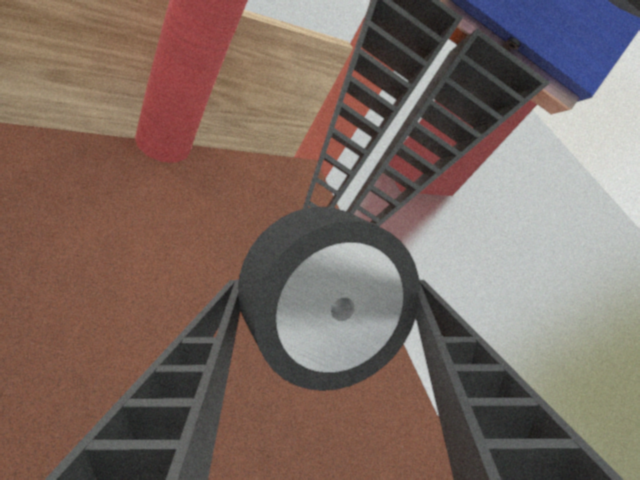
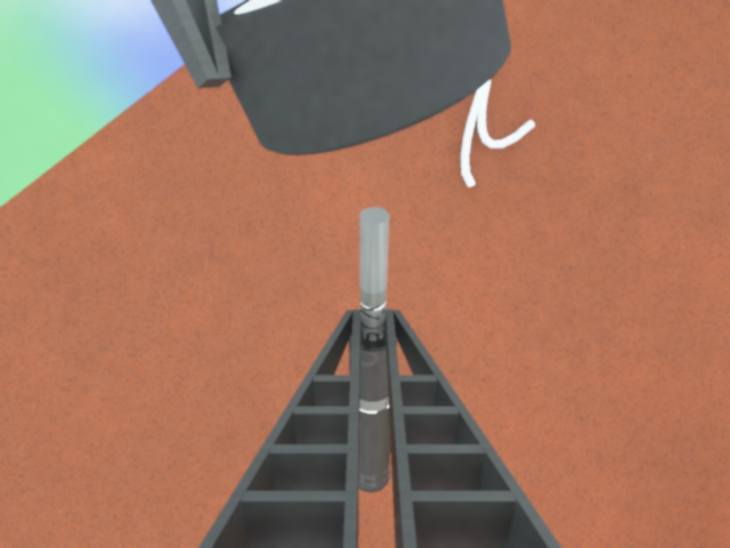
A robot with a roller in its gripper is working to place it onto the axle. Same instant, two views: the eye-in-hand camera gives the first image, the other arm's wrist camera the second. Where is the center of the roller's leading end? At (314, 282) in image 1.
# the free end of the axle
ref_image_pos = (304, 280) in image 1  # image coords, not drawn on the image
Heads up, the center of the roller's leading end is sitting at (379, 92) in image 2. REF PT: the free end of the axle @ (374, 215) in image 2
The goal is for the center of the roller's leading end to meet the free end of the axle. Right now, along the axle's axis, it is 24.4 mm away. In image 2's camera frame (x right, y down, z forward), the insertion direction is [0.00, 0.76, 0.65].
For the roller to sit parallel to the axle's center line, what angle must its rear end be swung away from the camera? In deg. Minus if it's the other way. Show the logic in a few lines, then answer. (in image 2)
If it were straight, the roller would be seen about 69° from end-on
It's seen about 74° from end-on
Its rear end leans 74 - 69 = 5° further from the camera, so its leading end points nearer to the camera
=> -5
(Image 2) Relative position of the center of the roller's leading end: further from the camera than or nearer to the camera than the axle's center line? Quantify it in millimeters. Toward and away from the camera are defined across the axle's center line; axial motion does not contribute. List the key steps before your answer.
Leading end at (379, 92), axle at (374, 215)
Gap along the axis ≈ 24.4 mm
Pushed straight on, it lands at (377, 218)
Its miss has a component of 3.3 px nearer to the camera
Scale that way ≈ 2.97 px/mm
Offset = 3.3 / 2.97 = 1.1 mm
=> Nearer, 1.1 mm
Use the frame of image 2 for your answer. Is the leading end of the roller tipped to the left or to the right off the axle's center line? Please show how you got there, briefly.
Leading end at (379, 92)
10 mm back along its center line: (357, 27)
If it were straight, that would be at (380, 24)
The difference has a component of 23.1 px to the left
At about 6.74 px/mm, that's 23.1 / 6.74 = 3.4 mm
Its rear end leans asin(3.4 / 10) = 20° that way, so its leading end points to the right
=> Right
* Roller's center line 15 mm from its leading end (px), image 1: (337, 304)
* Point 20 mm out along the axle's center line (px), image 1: (312, 285)
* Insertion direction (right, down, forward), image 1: [-0.14, 0.01, 0.99]
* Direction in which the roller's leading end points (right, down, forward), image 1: [-0.36, -0.25, 0.90]
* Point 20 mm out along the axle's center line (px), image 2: (375, 115)
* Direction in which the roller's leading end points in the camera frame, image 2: [0.34, 0.77, 0.54]
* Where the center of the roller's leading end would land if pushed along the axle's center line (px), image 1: (305, 276)
